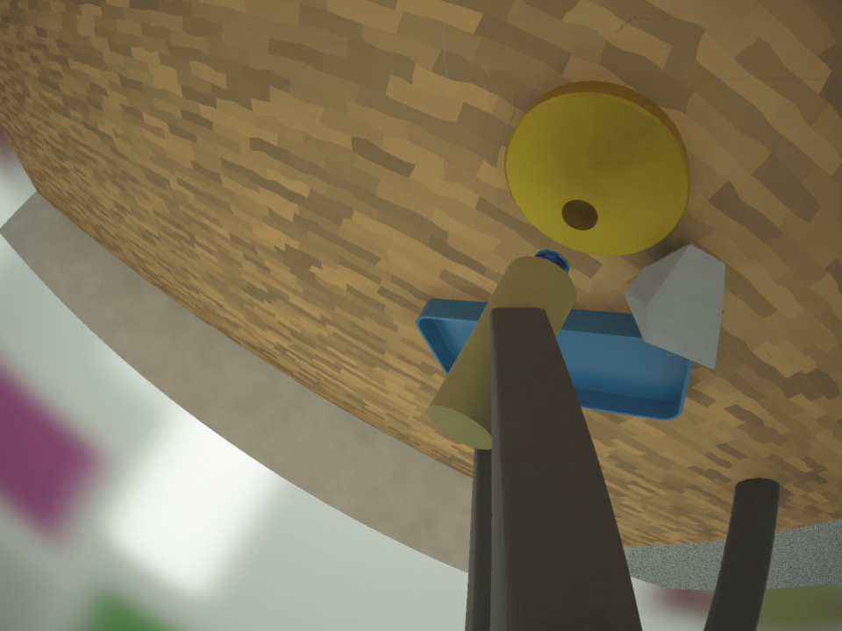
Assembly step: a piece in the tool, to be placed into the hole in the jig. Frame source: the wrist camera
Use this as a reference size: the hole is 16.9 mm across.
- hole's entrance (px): (579, 215)
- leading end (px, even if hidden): (551, 264)
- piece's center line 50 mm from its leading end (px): (501, 357)
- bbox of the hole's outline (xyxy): [561, 199, 598, 230]
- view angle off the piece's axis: 45 degrees
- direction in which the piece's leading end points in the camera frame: [0.52, -0.70, 0.50]
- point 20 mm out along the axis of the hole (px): (571, 243)
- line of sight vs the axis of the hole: 38 degrees
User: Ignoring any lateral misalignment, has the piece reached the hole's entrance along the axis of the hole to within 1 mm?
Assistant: no
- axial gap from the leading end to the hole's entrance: 30.0 mm
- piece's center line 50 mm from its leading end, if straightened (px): (513, 363)
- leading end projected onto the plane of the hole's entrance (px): (566, 220)
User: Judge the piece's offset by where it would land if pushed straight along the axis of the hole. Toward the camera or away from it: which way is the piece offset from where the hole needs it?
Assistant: Away
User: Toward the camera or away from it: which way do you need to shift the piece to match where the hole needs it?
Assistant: Toward
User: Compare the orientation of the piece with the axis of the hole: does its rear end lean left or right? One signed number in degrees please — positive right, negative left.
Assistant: -5
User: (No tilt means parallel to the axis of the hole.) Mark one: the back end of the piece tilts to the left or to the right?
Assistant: left
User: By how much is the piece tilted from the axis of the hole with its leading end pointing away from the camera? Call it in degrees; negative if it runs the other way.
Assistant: 1
